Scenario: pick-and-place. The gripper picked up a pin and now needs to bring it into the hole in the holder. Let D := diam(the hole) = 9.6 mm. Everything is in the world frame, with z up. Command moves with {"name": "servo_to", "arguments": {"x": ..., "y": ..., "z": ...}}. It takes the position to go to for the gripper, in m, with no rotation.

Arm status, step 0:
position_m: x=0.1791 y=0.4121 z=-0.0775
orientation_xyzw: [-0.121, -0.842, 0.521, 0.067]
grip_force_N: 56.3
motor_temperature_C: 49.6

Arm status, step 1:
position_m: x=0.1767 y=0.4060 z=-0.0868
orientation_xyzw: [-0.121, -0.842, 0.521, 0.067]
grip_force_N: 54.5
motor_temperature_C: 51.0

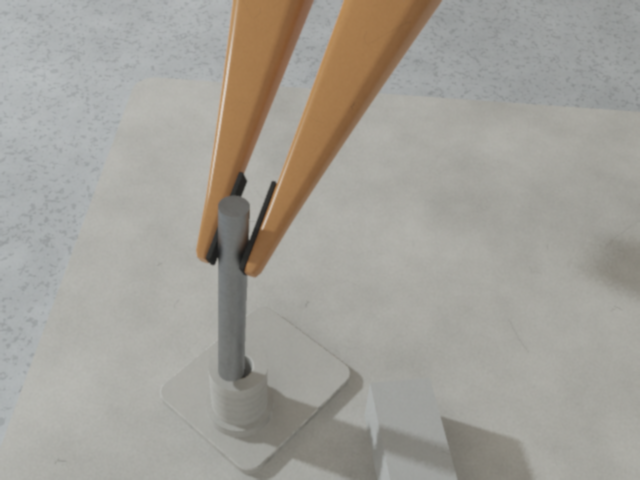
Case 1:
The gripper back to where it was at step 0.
{"name": "servo_to", "arguments": {"x": 0.1791, "y": 0.4121, "z": -0.0775}}
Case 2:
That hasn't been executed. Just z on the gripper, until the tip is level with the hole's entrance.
{"name": "servo_to", "arguments": {"x": 0.1767, "y": 0.4060, "z": -0.0896}}
